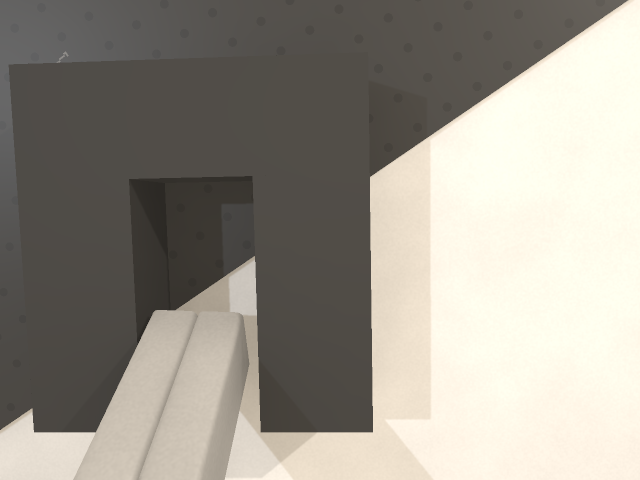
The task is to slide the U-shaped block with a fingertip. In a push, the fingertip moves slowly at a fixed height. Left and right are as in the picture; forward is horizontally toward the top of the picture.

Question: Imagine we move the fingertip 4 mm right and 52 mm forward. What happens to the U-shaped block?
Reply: It slides along with almost no turn.
